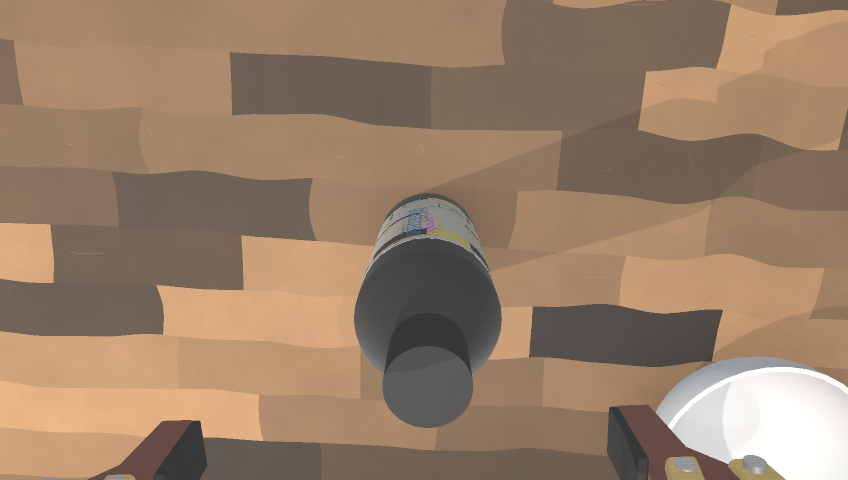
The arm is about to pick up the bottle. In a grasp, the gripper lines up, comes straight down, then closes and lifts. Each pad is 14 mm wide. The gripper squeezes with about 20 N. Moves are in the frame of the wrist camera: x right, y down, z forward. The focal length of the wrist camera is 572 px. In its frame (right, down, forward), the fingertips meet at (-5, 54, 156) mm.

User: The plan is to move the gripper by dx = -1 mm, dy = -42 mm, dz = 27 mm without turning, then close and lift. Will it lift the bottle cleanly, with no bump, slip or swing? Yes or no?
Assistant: No
